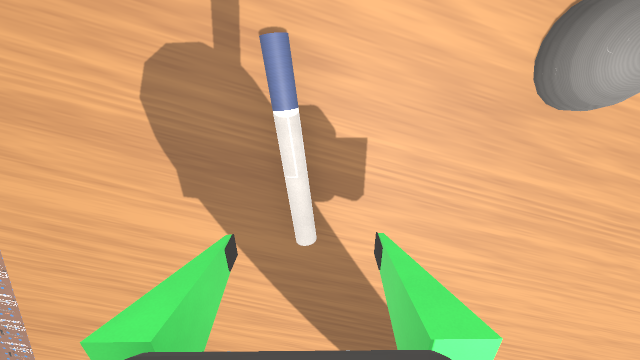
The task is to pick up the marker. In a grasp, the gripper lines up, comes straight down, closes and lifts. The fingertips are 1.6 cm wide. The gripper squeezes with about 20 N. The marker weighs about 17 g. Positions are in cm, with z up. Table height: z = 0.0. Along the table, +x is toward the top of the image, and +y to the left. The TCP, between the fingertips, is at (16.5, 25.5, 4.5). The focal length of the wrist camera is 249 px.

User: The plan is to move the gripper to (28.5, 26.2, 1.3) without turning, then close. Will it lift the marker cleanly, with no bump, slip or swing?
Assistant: No

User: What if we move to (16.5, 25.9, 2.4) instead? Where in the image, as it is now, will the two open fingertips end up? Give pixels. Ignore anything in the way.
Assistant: (240, 223) and (363, 222)

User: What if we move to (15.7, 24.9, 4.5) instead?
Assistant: (248, 253) and (384, 252)

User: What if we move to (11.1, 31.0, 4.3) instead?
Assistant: (170, 302) and (289, 301)

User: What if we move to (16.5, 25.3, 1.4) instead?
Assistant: (251, 216) and (368, 214)

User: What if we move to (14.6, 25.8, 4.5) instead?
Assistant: (235, 268) and (367, 267)

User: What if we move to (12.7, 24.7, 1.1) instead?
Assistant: (265, 254) and (371, 253)

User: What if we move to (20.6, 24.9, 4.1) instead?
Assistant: (238, 178) and (391, 176)

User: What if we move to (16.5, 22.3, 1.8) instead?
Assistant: (294, 218) and (412, 217)
